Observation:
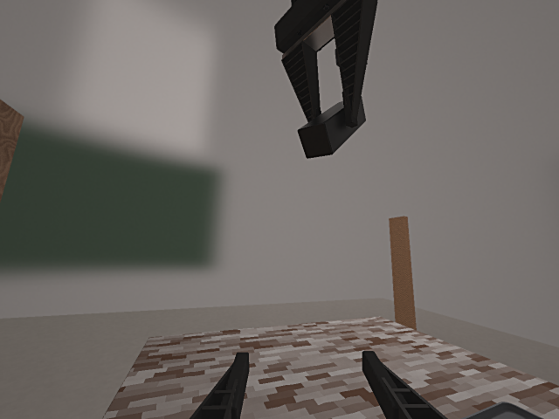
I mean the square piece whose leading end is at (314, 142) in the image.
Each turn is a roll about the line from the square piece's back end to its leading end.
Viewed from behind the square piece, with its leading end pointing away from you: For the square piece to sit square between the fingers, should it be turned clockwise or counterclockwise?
clockwise
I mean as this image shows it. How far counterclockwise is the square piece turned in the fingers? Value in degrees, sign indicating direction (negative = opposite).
-9.8
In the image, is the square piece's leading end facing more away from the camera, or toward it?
toward
